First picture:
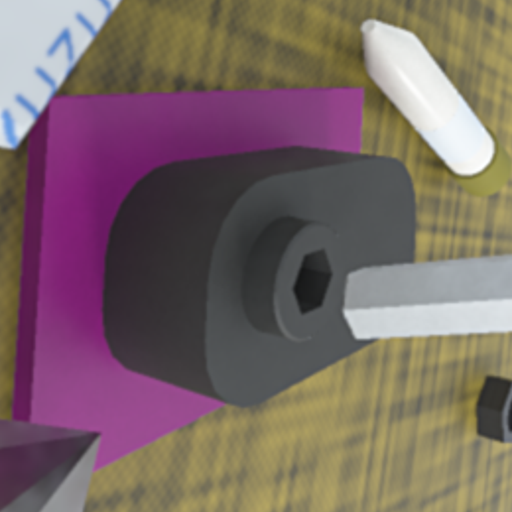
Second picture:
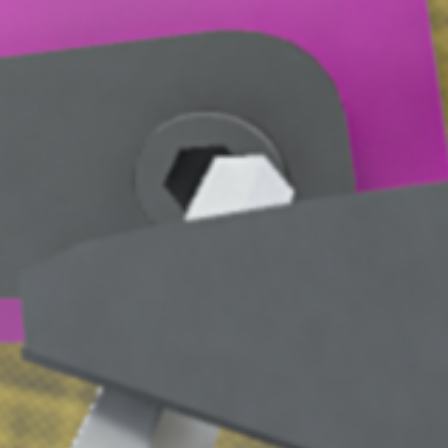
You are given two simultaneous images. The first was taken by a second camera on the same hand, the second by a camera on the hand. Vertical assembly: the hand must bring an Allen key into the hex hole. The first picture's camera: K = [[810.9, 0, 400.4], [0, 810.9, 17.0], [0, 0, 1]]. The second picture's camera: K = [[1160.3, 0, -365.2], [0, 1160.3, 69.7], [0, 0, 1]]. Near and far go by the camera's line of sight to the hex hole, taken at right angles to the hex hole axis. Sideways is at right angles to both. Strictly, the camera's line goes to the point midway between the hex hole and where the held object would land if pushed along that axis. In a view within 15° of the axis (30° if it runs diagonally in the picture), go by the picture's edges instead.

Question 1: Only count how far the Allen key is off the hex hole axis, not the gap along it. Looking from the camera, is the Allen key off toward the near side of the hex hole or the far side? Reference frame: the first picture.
Near side
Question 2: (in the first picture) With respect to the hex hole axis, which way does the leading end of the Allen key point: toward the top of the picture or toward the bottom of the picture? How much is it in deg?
down, 14°
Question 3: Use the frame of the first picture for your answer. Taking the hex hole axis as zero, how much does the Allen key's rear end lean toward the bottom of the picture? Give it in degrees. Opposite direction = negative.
-14
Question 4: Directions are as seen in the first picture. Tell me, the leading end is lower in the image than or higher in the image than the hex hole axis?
lower
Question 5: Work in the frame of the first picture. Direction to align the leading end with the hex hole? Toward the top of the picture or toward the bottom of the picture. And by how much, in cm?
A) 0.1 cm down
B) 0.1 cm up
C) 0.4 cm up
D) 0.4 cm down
B
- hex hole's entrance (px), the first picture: [313, 281]
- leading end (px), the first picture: [357, 302]
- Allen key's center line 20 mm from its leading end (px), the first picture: [505, 292]
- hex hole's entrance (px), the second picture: [206, 181]
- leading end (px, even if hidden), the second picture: [245, 190]
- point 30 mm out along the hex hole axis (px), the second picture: [176, 218]
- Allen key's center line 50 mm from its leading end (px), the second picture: [146, 432]
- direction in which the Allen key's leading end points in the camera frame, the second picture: [0.55, -0.26, 0.79]
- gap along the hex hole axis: 1.0 cm
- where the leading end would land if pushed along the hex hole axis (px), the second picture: [251, 179]
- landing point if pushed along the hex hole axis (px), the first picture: [292, 287]
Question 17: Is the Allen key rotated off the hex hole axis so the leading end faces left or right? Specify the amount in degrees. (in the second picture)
right, 4°
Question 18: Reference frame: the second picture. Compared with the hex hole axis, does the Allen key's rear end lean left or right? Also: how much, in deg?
left, 4°
